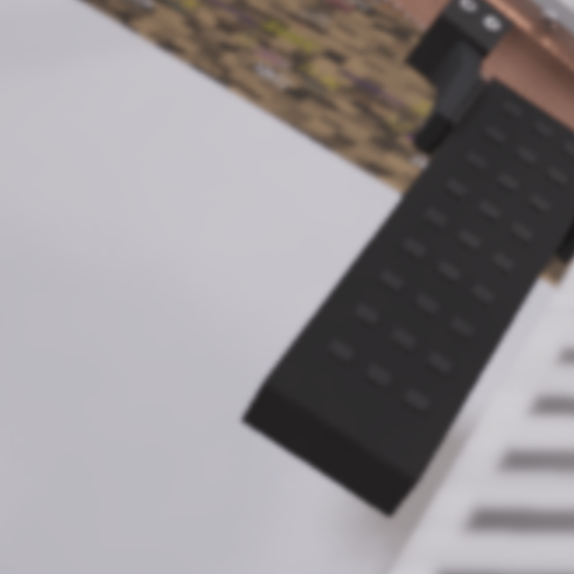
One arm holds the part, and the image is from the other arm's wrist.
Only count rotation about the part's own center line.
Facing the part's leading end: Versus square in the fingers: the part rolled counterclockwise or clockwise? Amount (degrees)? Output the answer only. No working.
counterclockwise, 6 degrees
